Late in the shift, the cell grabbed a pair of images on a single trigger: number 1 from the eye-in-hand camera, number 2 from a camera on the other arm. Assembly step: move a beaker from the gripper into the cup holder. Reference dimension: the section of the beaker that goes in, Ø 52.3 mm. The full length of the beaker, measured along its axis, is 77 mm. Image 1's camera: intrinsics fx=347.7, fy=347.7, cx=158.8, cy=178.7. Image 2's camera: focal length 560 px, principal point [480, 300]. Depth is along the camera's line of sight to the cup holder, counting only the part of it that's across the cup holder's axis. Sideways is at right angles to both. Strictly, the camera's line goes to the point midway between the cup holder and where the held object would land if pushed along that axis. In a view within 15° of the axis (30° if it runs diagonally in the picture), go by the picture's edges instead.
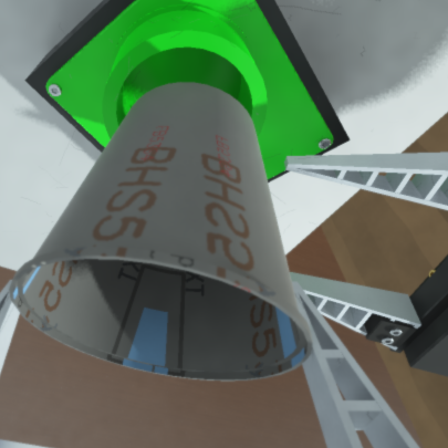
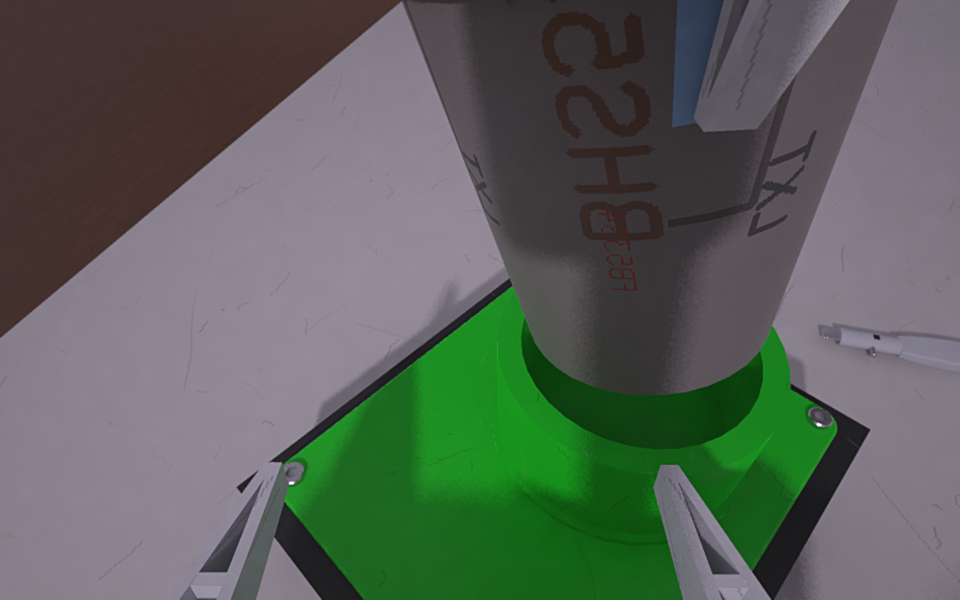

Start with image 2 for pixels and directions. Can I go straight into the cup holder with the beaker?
Not yet. Tilt the beaker's back end 12° right and 3° to the near side, pivoting on its leading end. Shift the beaker 2.5 mm to the far side. Then guide it straight in.
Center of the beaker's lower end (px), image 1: [188, 139]
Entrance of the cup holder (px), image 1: [183, 115]
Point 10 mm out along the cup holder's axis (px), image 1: [184, 127]
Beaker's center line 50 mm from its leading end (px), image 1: [169, 245]
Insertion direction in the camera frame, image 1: [0.03, -0.62, 0.79]
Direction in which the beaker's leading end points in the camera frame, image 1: [0.17, -0.72, 0.67]
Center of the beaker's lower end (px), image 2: [642, 306]
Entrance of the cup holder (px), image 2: [638, 342]
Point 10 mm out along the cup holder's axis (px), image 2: [645, 316]
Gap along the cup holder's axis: 15.6 mm
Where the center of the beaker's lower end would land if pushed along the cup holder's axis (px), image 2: [631, 348]
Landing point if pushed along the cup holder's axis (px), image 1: [187, 120]
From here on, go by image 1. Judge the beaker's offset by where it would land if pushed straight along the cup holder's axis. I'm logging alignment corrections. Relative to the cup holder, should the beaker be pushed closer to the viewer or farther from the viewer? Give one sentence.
It should be pushed closer to the viewer.
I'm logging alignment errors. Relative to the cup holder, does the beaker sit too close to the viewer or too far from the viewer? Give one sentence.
It sits too far from the viewer.
